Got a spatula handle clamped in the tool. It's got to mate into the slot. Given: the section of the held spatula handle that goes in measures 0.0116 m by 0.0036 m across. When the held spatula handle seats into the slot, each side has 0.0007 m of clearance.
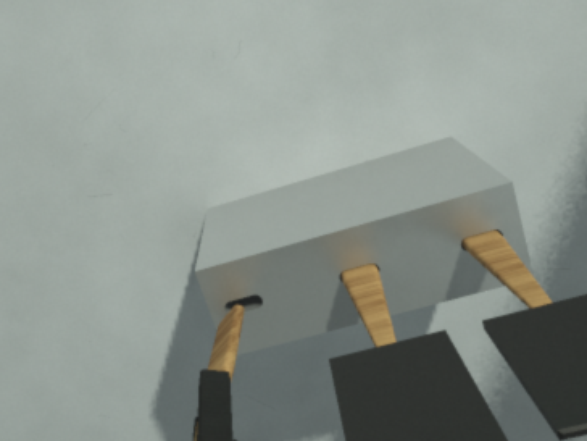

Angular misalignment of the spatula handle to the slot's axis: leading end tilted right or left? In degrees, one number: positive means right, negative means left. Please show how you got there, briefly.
Leading end at (232, 312)
20 mm back along its center line: (225, 344)
If it were straight, that would be at (230, 347)
The difference has a component of 4.8 px left
At about 3.34 px/mm, that's 4.8 / 3.34 = 1.4 mm
Its tail end leans asin(1.4 / 20) = 4° that way, so its leading end points right
So: 4

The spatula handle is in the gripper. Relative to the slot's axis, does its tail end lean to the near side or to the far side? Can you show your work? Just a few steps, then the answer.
If it were straight, the spatula handle would be seen about 30° from end-on
It's seen about 28° from end-on
Its tail end leans 30 - 28 = 2° to the near side, so its leading end points to the far side
So: Near side

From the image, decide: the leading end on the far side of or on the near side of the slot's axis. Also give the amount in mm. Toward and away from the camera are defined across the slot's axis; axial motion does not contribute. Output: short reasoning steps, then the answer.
Leading end at (232, 312), slot at (243, 304)
Gap along the axis ≈ 0.6 mm
Pushed straight in, it lands at (232, 311)
Its miss has a component of 7.8 px to the far side
Scale that way ≈ 2.71 px/mm
Offset = 7.8 / 2.71 = 2.9 mm
So: 2.9 mm to the far side

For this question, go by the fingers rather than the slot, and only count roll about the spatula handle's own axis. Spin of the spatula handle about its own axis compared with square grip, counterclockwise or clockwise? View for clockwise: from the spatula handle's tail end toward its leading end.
Clockwise

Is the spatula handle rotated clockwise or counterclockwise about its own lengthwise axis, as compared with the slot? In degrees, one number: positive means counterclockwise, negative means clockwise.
34
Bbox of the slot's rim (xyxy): [224, 294, 262, 314]
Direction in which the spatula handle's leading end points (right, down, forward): [0.14, -0.22, 0.97]
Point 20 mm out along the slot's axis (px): (242, 338)
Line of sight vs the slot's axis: 29°
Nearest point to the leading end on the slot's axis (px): (243, 305)
